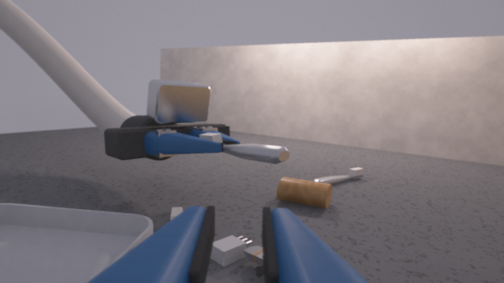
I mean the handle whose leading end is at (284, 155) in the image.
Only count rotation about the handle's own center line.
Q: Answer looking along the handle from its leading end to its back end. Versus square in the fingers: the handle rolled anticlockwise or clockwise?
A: Anticlockwise

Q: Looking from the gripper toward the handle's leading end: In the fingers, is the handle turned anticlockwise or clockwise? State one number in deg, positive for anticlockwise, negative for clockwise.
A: -8

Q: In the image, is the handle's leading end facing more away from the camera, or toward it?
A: Toward
